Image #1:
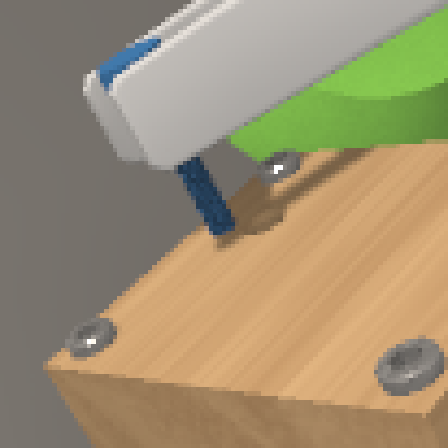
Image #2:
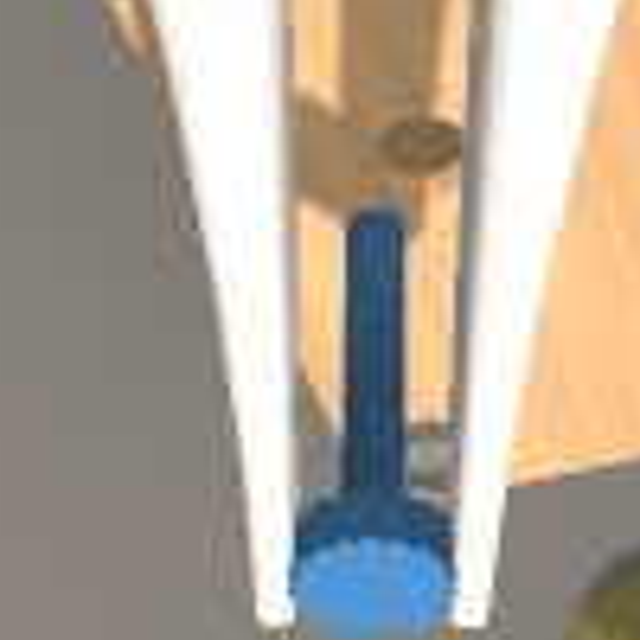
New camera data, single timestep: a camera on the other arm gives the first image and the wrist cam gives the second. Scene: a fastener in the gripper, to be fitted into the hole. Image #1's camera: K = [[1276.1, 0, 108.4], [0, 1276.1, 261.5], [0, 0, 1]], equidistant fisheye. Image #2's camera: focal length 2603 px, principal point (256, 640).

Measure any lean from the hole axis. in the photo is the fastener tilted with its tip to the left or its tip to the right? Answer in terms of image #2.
right

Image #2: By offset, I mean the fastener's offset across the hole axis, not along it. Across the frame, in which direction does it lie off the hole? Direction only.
left

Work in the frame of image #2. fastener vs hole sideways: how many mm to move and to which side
3.2 mm, right

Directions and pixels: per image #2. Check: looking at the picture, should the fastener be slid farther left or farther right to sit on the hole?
Farther right

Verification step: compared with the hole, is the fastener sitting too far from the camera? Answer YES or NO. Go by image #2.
YES

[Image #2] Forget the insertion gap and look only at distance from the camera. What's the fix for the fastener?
Move it toward the camera.

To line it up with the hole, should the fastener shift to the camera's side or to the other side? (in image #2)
the camera's side
